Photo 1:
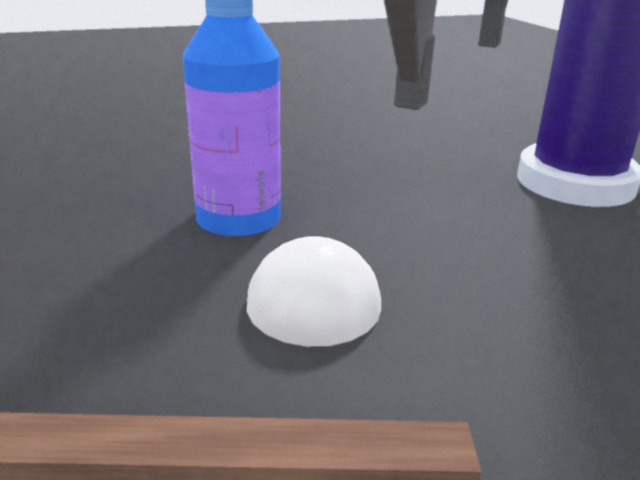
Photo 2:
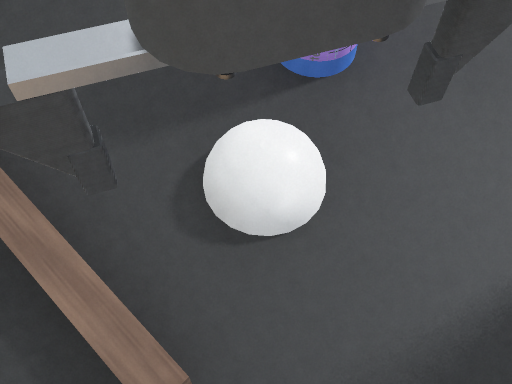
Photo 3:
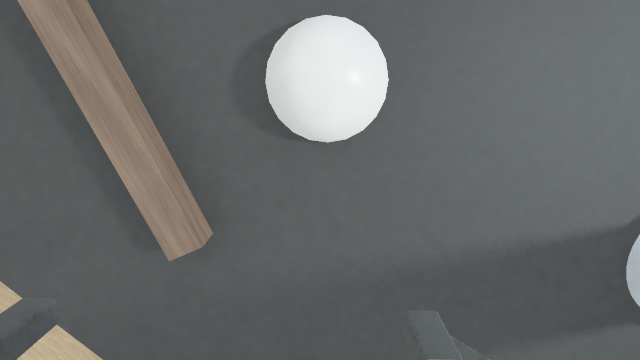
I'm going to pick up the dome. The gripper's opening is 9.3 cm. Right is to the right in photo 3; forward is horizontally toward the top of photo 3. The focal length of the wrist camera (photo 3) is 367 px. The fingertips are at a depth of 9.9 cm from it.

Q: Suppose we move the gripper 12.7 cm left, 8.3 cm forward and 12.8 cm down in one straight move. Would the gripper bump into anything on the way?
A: No

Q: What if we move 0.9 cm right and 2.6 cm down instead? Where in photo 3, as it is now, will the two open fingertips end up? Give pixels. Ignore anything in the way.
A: (139, 266) and (413, 276)

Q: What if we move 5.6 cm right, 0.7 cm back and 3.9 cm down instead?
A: (281, 269) and (527, 277)

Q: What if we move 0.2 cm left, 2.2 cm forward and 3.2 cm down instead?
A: (108, 197) and (380, 207)

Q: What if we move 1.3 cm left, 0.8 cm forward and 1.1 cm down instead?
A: (35, 266) and (352, 277)

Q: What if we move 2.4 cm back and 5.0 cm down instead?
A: (151, 293) and (373, 300)

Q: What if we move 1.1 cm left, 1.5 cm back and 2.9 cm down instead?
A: (91, 302) and (353, 311)

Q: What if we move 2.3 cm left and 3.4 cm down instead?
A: (59, 256) and (318, 265)
